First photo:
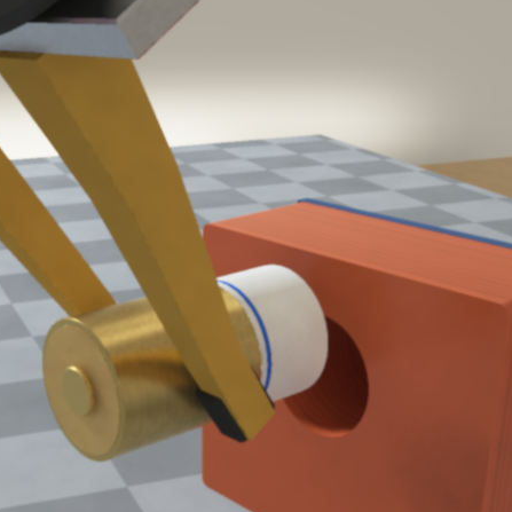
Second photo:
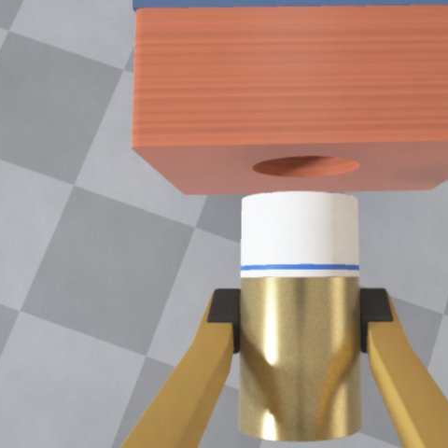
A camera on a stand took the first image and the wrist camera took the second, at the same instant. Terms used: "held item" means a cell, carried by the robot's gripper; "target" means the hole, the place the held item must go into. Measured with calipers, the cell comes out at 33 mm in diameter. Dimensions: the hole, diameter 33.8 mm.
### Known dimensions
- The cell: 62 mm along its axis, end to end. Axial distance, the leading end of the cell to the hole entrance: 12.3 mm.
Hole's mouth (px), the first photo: x=319, y=375
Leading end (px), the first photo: x=281, y=329
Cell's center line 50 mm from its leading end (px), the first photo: x=120, y=378
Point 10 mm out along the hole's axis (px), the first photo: x=292, y=385
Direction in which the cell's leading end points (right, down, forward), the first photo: [0.80, -0.27, 0.53]
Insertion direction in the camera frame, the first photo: [0.79, -0.27, 0.55]
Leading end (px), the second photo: x=299, y=199
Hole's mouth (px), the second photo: x=305, y=167
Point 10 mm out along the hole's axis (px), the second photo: x=306, y=198
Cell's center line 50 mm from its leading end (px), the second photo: x=300, y=383
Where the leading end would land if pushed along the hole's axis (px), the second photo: x=298, y=157
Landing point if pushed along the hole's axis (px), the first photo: x=314, y=318
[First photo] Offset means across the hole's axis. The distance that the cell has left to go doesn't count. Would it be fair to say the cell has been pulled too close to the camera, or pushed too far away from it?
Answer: pulled
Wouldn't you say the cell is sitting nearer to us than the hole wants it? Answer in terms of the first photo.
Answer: Yes
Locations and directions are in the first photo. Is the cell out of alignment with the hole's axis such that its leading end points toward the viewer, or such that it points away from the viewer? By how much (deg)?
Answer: Toward, 1°
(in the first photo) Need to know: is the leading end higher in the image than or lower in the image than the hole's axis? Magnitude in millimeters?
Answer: Higher, 14.5 mm
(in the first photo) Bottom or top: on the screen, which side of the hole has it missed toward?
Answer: top
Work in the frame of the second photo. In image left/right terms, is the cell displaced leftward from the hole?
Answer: Yes
